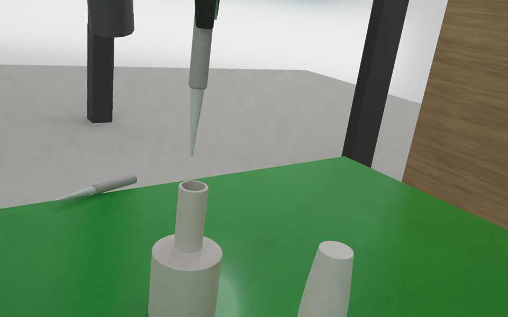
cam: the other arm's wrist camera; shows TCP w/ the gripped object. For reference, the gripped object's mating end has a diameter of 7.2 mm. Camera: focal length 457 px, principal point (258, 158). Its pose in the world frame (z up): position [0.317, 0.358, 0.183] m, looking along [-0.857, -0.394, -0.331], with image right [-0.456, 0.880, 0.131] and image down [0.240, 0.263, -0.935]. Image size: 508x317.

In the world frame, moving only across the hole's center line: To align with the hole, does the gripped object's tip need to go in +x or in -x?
-x
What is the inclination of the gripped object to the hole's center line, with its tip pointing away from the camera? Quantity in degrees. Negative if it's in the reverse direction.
-1
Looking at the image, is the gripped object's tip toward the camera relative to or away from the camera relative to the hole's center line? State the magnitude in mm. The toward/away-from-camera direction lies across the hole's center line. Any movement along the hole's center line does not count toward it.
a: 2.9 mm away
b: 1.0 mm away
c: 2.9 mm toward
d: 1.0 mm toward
c
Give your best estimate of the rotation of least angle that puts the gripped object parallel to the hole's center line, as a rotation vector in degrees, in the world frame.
[0, 1, 0]
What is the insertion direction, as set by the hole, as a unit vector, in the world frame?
[0.00, 0.00, -1.00]
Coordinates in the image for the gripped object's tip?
(191, 156)
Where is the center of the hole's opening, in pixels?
(193, 185)
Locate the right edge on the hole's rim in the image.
(205, 186)
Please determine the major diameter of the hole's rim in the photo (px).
24 px
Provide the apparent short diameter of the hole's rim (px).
10 px
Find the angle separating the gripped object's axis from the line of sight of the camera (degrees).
71°
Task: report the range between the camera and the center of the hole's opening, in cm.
25.1 cm
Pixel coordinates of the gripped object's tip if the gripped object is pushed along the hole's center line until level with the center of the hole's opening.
(188, 187)
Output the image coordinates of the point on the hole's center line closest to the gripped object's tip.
(196, 154)
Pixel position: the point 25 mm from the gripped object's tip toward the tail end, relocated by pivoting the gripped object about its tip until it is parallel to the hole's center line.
(195, 110)
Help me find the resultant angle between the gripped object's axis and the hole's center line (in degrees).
1°
